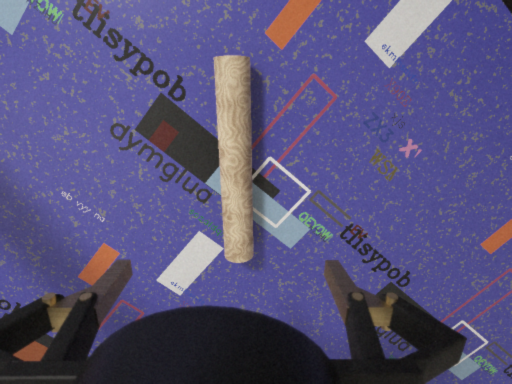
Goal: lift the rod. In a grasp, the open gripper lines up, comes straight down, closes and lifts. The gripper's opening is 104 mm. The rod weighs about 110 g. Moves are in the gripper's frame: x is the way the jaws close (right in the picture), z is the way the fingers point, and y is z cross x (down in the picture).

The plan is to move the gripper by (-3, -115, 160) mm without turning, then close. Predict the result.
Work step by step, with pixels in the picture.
Open fingertips: (180, 63) and (290, 66)
Their height above the table: 11 mm
Way in: clear.
The fingers overlap it by 23 mm from their tips.
Width at the pads: 32 mm
Once gripped, the pads press on it head-on.
Weight: about 110 g
Center of mass: (235, 167), 99 mm horizontally from the middle of where it's gripped
The pads can hold that.
Answer: It's held firmly, and lifts cleanly.

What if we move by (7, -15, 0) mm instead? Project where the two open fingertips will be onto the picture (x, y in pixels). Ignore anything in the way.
(141, 243) and (339, 244)

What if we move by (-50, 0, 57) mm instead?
(93, 221) and (237, 222)

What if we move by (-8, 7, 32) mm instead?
(141, 248) and (299, 248)

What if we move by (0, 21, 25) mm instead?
(151, 272) and (311, 272)
